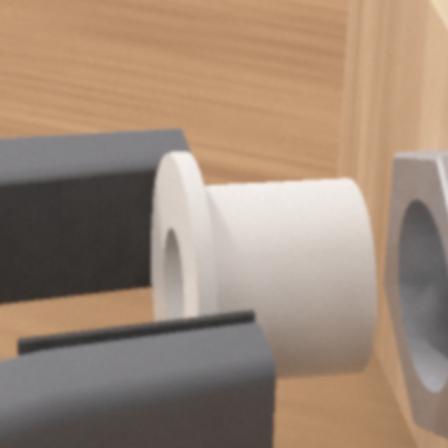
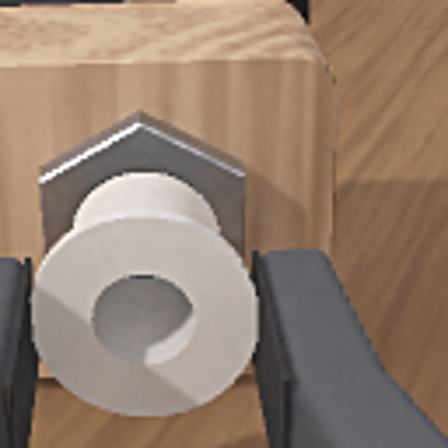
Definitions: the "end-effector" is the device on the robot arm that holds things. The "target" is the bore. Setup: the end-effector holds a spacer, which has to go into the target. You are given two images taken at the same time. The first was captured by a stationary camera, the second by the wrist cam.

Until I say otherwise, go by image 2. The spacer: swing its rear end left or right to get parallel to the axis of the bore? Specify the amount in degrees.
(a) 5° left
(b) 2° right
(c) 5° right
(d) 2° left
b
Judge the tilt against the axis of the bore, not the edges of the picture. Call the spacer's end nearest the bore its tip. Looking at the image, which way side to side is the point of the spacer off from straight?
Right
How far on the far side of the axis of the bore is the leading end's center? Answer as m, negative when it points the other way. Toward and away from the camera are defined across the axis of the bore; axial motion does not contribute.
-0.0039
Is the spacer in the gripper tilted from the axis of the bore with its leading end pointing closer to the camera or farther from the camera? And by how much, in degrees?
Farther, 2°
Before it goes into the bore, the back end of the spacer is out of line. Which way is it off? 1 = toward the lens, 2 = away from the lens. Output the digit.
1
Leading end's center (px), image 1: (352, 276)
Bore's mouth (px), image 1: (424, 295)
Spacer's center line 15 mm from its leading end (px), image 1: (219, 284)
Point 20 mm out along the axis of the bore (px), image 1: (251, 314)
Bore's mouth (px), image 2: (143, 231)
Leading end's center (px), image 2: (145, 239)
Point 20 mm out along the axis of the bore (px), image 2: (145, 308)
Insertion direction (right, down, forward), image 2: [0.04, -0.33, 0.94]
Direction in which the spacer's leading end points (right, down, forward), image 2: [0.06, -0.30, 0.95]
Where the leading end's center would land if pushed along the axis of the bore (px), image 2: (144, 209)
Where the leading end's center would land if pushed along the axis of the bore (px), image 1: (427, 268)
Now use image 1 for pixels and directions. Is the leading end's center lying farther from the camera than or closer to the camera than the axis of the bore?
Closer
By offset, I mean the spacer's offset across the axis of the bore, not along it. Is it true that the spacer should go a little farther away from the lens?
Yes
